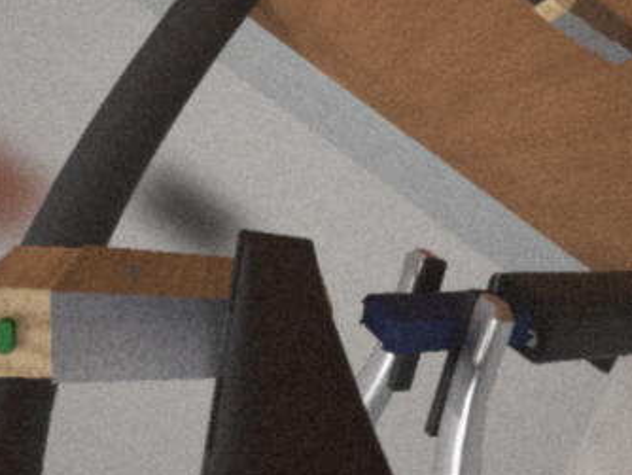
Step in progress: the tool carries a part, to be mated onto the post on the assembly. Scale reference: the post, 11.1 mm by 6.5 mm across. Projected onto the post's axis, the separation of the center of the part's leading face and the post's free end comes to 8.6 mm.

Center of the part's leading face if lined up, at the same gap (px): [332, 325]
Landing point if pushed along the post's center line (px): [363, 314]
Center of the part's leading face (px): [323, 316]

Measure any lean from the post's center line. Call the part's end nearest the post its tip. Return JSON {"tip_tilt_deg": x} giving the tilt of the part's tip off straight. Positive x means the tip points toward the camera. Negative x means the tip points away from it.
{"tip_tilt_deg": 18}

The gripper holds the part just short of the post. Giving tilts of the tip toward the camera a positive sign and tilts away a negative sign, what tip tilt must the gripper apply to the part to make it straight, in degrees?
-18°
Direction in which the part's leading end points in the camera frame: [1.00, 0.05, 0.08]
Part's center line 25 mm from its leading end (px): [187, 312]
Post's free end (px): [372, 323]
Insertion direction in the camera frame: [0.92, 0.08, 0.38]

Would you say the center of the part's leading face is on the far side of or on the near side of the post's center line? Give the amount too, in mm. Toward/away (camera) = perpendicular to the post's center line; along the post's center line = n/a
3 mm to the far side

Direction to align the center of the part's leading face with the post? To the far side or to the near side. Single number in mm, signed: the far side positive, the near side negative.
-3

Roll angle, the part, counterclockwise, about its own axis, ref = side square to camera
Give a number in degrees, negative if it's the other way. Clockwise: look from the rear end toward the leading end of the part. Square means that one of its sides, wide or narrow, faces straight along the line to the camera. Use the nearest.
-29
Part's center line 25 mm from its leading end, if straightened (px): [190, 322]
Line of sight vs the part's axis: 80°
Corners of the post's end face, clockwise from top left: [361, 294], [391, 323], [385, 354], [355, 323]
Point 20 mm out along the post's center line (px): [273, 328]
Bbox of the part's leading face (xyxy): [315, 266, 334, 373]
